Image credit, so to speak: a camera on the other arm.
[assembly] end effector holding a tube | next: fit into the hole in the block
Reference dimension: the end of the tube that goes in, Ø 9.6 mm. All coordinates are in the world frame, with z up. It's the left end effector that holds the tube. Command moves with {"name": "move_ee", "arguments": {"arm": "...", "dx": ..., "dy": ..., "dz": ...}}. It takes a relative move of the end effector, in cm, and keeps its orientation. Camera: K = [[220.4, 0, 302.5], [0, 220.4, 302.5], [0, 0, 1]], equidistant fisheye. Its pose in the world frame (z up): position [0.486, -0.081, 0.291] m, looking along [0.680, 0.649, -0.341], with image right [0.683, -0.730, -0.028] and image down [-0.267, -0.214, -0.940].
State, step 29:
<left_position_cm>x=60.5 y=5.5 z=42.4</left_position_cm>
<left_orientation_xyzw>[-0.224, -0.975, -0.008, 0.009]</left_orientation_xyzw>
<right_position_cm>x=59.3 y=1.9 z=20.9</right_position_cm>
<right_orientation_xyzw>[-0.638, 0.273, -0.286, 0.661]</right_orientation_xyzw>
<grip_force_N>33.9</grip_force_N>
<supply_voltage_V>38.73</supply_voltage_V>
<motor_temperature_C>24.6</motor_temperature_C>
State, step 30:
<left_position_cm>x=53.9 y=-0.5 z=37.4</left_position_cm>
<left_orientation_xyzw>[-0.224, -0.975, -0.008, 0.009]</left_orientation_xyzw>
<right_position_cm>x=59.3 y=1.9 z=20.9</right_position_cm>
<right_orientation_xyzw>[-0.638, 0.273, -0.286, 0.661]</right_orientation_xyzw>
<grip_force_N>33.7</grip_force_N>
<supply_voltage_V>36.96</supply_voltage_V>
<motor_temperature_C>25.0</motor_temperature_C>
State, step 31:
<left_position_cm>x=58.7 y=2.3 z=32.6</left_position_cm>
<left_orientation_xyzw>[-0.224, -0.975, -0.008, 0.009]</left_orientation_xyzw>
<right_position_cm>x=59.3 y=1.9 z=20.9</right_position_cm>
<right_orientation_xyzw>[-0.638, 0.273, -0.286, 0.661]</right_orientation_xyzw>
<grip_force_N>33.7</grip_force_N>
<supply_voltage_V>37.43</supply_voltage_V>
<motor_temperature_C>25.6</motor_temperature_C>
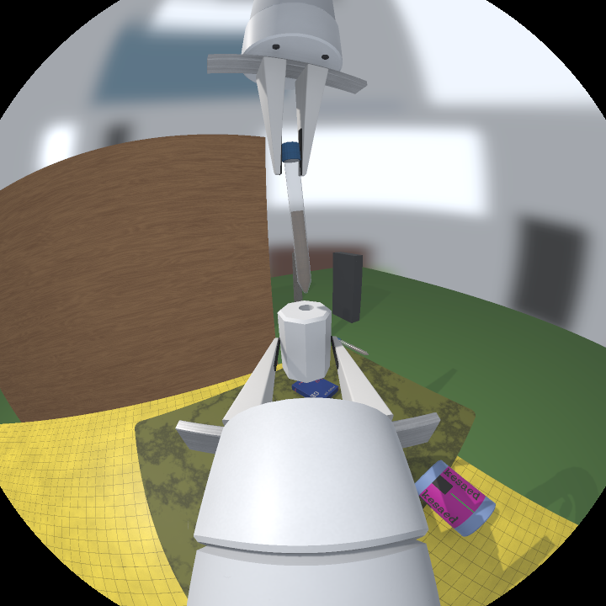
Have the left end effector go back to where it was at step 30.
{"name": "move_ee", "arguments": {"arm": "left", "dx": -4.8, "dy": -2.8, "dz": 4.8}}
